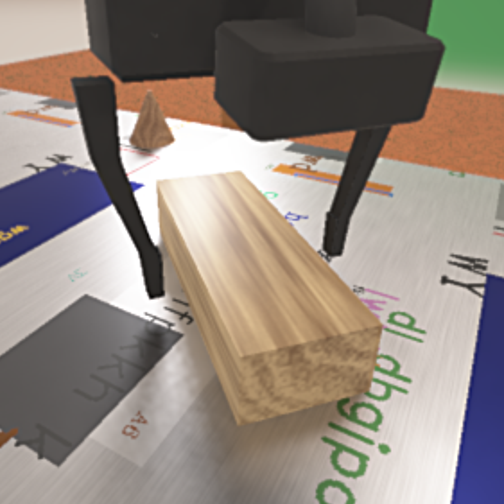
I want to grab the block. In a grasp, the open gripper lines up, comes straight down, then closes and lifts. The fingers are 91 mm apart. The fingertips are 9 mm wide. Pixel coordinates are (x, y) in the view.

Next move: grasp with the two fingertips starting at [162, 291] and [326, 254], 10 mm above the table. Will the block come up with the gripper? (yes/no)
yes
